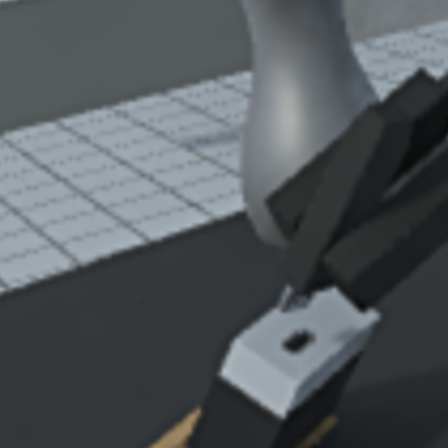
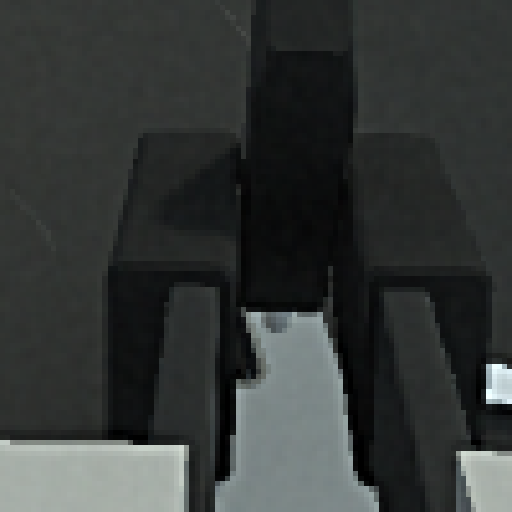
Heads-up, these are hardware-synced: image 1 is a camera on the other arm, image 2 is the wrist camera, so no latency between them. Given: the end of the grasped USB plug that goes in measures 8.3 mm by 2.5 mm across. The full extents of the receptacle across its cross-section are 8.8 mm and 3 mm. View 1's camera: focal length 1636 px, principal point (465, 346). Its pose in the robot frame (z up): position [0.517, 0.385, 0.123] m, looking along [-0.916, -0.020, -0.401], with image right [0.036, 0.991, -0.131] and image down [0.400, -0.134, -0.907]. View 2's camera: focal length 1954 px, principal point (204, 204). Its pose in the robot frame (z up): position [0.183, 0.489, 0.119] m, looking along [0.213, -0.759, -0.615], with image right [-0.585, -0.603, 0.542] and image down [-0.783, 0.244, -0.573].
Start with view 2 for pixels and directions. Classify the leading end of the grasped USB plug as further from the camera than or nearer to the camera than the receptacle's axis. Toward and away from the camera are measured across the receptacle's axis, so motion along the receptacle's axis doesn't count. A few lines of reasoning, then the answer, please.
View 2: leading end at (277, 294), receptacle at (236, 343)
View 1: leading end at (293, 307), receptacle at (298, 341)
Let g be the gap along the axis, d the offset away from view 2's camera, and s the offset to the right in view 2
s ≈ 3.7 mm
In view 2 it looks 4.7 mm out along the axis: 0.49 g + 0.87 d - 0.02 s = 4.7
In view 1 it looks 5.7 mm out along the axis: 0.79 g - 0.51 d + 0.33 s = 5.7
Solving: g = 6.8 mm, d = 1.7 mm
=> Further
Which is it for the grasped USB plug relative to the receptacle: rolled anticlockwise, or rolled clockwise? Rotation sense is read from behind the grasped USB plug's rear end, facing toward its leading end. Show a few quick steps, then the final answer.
Across its leading end, its midline runs from (263, 293) to (290, 294)
Matched to the receptacle, that would run from (264, 296) to (289, 291)
So it's rolled about 16° clockwise
=> Clockwise
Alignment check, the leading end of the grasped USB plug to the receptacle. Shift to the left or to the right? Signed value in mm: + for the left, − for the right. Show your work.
Leading end at (277, 294), receptacle at (236, 343)
Gap along the axis ≈ 6.8 mm
Pushed straight in, it lands at (275, 329)
Its miss has a component of 37.8 px to the right
Scale that way ≈ 10.23 px/mm
Offset = 37.8 / 10.23 = 3.7 mm
=> 3.7
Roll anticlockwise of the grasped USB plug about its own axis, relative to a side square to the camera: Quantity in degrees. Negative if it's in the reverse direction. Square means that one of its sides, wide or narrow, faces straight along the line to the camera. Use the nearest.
5
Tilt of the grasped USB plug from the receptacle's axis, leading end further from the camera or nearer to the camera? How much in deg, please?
Further, 4°
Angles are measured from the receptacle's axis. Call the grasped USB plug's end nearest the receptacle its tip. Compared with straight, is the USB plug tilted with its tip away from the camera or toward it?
It's tilted with its tip away from the camera.
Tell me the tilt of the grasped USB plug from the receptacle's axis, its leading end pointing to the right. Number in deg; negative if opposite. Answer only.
-2
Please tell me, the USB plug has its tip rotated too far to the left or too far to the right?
Too far to the left.
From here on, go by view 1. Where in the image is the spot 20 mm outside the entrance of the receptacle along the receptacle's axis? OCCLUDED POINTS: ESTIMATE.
(333, 269)
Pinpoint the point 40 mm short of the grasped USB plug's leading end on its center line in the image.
(372, 147)
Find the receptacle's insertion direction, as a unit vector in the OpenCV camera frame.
[-0.40, 0.71, 0.58]
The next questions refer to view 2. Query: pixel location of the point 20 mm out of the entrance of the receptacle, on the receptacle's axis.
(238, 232)
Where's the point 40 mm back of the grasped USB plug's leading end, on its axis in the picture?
(303, 64)
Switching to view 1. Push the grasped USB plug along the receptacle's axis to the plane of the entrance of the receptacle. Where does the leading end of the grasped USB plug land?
(281, 331)
